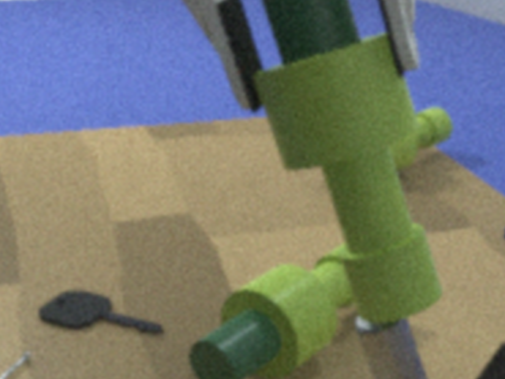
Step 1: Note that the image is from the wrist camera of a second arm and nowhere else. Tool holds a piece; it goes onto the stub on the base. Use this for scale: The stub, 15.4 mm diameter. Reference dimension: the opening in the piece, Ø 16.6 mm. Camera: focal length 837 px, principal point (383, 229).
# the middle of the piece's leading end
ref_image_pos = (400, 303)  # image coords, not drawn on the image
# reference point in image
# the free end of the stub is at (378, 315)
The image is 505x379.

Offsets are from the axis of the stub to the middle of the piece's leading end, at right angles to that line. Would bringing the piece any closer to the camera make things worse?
Yes

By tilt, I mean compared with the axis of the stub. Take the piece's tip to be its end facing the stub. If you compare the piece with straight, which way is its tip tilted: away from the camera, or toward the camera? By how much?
Toward the camera, 11 degrees

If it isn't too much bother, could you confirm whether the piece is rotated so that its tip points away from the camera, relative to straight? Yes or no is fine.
No

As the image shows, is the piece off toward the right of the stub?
Yes

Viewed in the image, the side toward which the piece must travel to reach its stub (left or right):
Left

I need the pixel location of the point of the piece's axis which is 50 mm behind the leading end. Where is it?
(348, 138)

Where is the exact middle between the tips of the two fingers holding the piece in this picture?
(332, 87)

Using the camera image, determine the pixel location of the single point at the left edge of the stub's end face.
(356, 323)

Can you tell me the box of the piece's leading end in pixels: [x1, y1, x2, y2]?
[359, 285, 442, 323]

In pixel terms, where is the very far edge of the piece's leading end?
(395, 290)

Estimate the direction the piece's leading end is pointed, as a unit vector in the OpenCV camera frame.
[0.29, 0.92, 0.25]

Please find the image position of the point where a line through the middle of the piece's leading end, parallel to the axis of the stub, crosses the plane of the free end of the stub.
(403, 313)
